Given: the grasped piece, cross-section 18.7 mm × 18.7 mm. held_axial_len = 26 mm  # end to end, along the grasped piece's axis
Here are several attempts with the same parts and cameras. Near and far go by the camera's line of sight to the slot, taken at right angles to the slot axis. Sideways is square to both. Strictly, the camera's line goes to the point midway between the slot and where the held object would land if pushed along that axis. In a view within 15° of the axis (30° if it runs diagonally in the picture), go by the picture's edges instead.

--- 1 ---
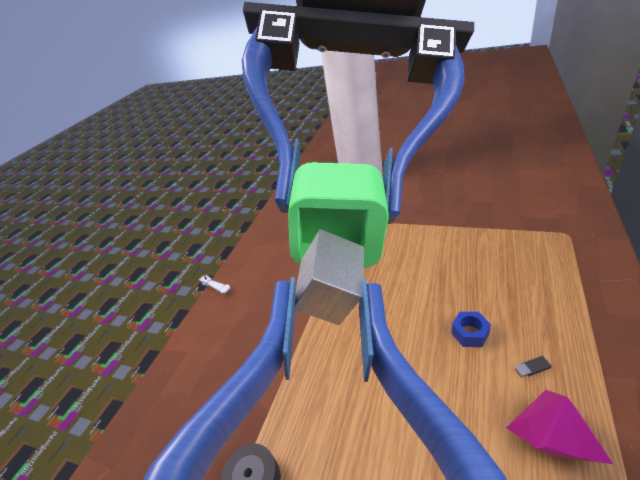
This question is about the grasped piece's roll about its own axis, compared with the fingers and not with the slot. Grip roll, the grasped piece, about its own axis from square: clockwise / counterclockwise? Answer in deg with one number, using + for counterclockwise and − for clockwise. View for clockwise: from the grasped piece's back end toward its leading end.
-23
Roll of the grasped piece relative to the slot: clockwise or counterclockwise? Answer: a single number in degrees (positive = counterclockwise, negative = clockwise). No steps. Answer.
-23
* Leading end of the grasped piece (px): (331, 253)
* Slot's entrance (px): (331, 235)
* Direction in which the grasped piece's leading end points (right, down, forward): [0.09, -0.65, 0.75]

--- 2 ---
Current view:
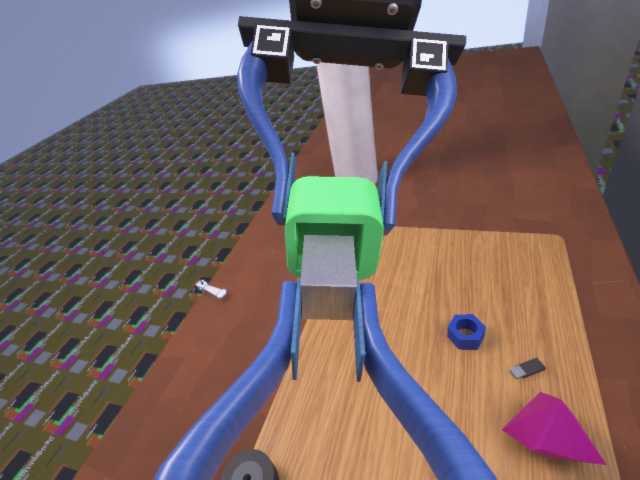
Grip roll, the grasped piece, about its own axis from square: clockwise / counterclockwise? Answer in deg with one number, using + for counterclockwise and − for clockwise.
0
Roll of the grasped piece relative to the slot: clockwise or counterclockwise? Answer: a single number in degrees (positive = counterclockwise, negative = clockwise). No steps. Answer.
0
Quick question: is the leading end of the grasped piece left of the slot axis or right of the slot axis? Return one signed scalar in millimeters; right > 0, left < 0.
0.0
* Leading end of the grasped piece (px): (328, 252)
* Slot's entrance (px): (328, 248)
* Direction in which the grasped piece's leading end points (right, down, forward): [0.02, -0.66, 0.75]

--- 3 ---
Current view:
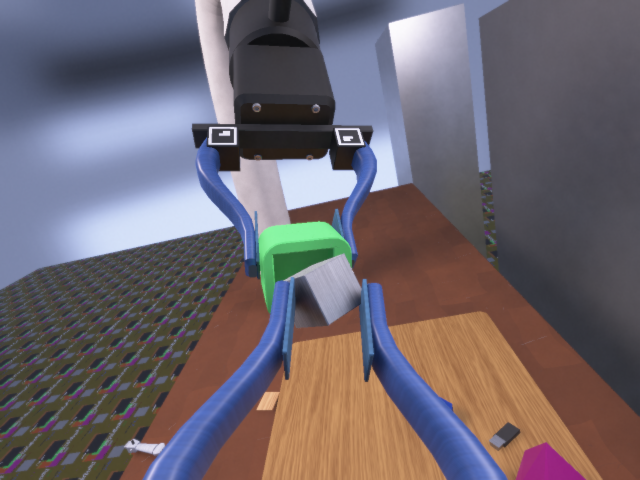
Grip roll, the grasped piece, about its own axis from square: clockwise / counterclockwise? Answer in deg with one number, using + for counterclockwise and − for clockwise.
32
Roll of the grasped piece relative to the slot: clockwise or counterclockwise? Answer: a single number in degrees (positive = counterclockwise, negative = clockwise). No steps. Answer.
16
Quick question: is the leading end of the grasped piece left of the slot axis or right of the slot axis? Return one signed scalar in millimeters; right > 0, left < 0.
-3.2
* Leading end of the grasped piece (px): (304, 295)
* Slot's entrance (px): (305, 280)
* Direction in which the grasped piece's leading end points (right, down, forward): [-0.48, 0.23, 0.85]

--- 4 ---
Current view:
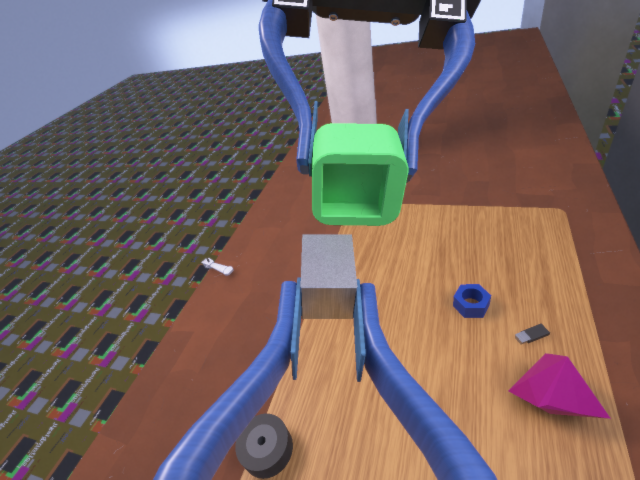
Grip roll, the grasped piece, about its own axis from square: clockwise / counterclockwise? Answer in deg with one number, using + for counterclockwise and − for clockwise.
0
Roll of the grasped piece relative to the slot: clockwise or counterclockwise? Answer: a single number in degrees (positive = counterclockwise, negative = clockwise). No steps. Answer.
0
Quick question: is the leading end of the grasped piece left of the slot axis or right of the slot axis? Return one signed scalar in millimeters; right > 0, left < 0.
-12.1
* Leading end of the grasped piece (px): (326, 250)
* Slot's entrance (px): (353, 192)
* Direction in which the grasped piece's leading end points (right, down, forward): [-0.01, -0.70, 0.72]

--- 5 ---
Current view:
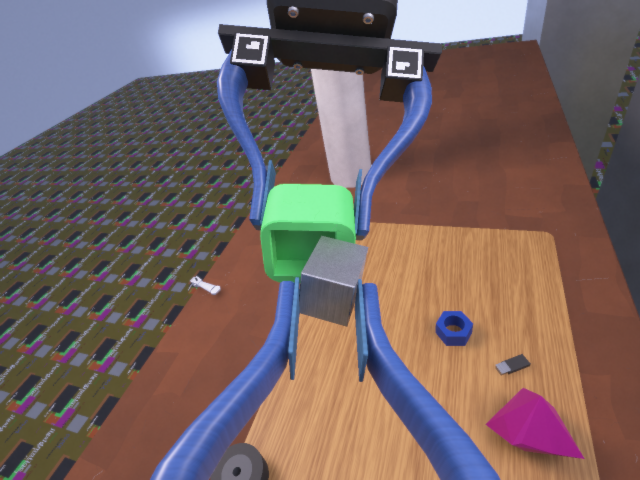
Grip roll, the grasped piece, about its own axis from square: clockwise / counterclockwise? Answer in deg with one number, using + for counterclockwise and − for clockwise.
-5
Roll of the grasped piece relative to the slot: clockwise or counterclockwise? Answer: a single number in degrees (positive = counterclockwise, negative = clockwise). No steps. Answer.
-4
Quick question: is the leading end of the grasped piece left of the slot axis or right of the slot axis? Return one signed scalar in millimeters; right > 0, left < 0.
15.8
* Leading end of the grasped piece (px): (341, 260)
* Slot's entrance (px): (303, 254)
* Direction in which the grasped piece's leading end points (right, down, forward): [0.28, -0.50, 0.82]

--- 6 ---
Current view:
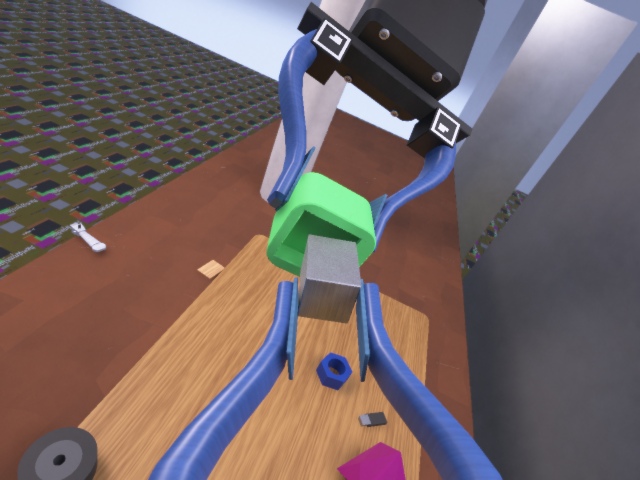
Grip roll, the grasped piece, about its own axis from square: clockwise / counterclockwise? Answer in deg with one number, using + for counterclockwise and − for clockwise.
-11
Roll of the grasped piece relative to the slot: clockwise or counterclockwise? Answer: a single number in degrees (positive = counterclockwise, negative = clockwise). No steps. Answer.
19
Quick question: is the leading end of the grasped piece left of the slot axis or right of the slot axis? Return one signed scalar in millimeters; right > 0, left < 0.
4.5
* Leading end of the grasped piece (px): (327, 256)
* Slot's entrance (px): (316, 247)
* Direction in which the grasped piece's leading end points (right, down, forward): [0.01, -0.58, 0.82]

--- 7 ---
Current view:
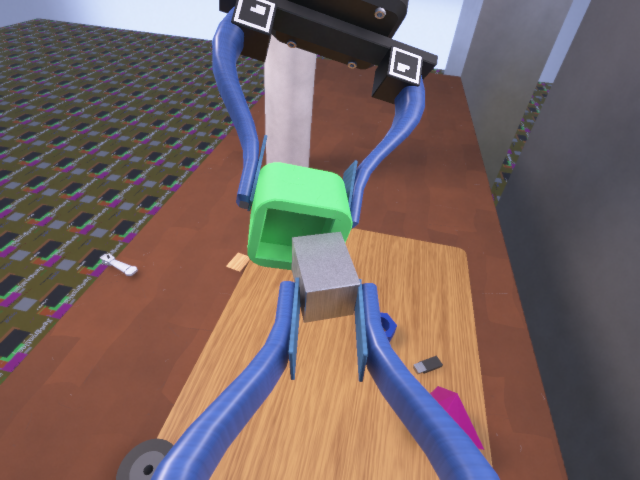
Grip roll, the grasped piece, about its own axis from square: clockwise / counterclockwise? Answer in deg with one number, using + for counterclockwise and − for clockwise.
-3
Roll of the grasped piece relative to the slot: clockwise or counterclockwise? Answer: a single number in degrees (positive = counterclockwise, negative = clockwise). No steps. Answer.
12
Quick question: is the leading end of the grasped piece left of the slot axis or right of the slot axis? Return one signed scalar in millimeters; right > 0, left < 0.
8.1
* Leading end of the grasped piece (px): (315, 250)
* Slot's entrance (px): (293, 239)
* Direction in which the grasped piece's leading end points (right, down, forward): [-0.23, -0.70, 0.68]

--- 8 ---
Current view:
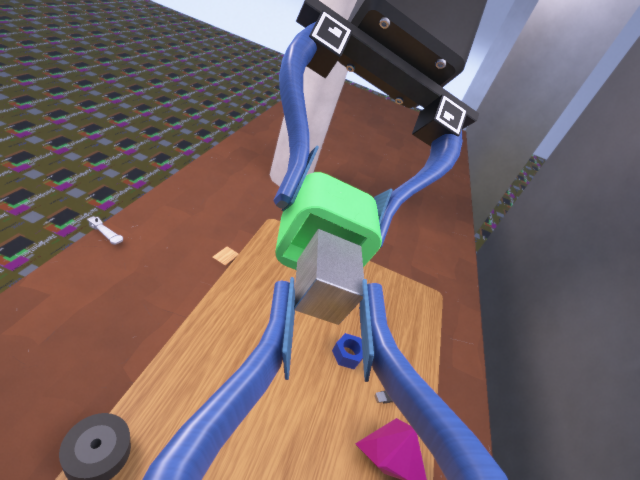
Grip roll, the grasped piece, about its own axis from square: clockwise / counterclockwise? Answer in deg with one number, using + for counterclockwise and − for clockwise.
-26
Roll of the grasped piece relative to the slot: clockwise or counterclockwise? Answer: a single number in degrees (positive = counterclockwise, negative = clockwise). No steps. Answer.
1
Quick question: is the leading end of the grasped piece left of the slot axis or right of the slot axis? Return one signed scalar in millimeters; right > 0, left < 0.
2.1
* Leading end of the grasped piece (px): (328, 252)
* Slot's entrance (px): (323, 247)
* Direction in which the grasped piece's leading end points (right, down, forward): [0.02, -0.66, 0.75]
